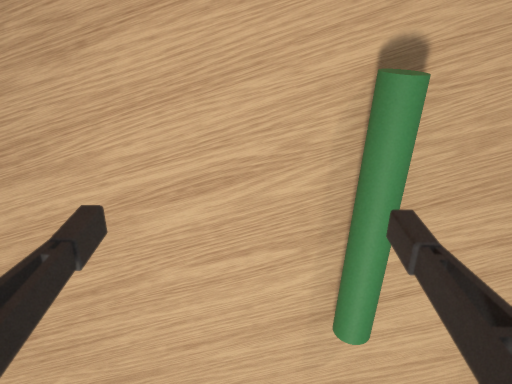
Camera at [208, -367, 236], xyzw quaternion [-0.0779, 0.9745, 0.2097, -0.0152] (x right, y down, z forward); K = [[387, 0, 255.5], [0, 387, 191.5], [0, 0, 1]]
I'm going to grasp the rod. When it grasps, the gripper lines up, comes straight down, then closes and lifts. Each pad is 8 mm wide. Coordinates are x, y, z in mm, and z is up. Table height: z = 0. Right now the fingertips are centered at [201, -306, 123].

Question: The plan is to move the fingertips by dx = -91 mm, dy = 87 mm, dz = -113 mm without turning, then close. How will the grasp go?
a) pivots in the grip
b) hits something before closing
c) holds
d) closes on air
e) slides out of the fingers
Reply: c
